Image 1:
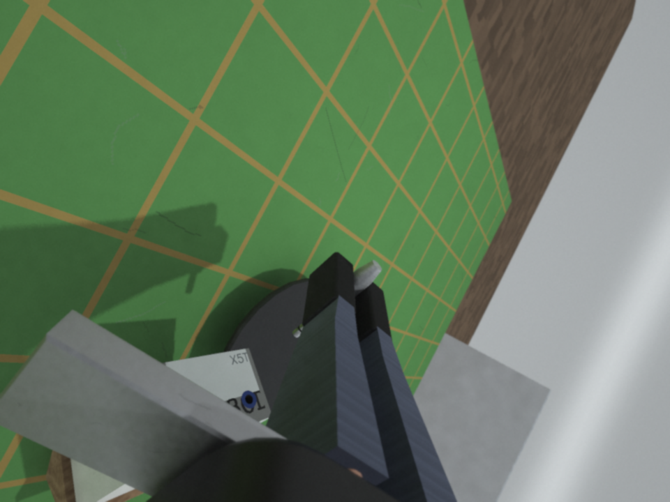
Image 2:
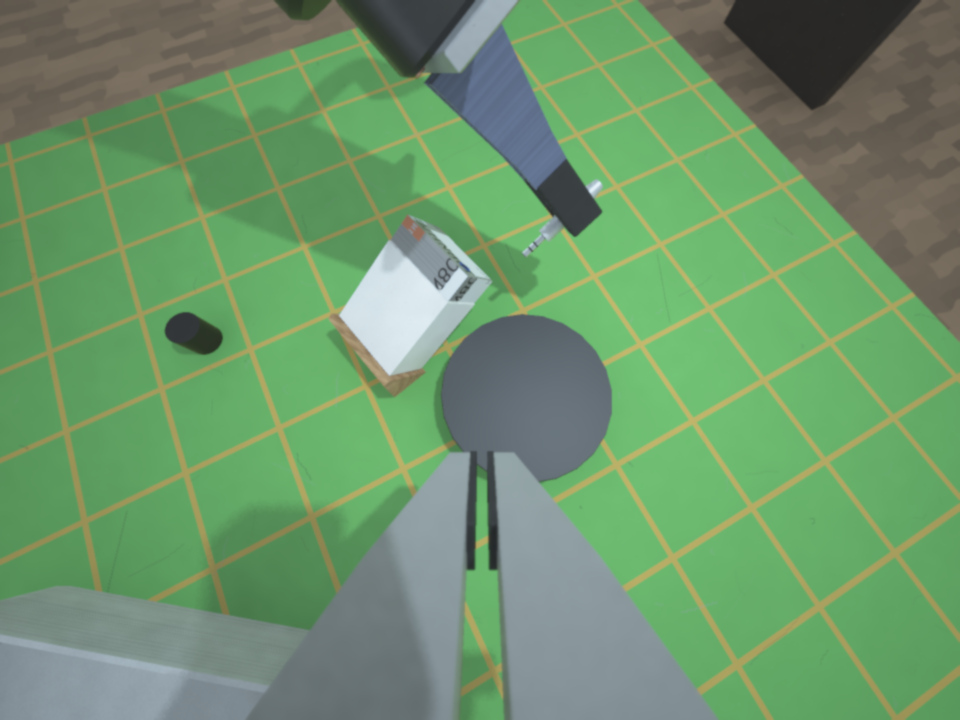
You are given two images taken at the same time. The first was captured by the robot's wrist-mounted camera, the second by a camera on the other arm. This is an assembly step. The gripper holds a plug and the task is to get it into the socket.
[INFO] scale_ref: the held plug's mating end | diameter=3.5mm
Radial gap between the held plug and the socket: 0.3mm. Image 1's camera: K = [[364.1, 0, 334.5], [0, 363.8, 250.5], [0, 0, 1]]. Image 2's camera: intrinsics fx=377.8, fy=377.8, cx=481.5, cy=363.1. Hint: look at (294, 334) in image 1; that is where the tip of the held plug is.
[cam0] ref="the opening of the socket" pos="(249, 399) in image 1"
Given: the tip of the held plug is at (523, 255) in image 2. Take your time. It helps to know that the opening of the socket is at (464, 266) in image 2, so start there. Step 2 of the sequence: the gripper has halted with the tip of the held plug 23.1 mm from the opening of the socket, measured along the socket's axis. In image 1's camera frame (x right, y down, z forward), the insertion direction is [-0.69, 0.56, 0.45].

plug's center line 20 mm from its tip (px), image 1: (325, 308)
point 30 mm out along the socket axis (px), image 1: (294, 370)
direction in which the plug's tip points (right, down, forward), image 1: [-0.69, 0.63, 0.34]
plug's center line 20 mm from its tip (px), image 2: (552, 228)
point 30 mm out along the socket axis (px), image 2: (501, 219)
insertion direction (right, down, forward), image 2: [-0.62, 0.68, 0.38]
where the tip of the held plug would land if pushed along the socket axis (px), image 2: (496, 288)
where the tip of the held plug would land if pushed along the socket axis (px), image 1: (263, 357)
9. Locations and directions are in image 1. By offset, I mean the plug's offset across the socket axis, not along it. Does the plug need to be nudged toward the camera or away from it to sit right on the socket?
Toward it
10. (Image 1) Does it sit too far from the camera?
Yes.
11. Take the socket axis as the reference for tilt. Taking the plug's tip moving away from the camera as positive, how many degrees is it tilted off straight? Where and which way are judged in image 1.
-6.2°
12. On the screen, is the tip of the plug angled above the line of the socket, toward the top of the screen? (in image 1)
No
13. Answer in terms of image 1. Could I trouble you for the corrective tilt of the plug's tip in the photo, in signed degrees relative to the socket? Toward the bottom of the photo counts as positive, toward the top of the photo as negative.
-4.3°
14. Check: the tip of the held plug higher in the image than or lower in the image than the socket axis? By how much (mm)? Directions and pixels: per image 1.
11.9 mm higher
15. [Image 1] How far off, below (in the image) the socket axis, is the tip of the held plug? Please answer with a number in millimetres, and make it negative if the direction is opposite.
-11.9
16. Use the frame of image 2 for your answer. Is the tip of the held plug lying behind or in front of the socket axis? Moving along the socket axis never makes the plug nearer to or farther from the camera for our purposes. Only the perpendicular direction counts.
behind
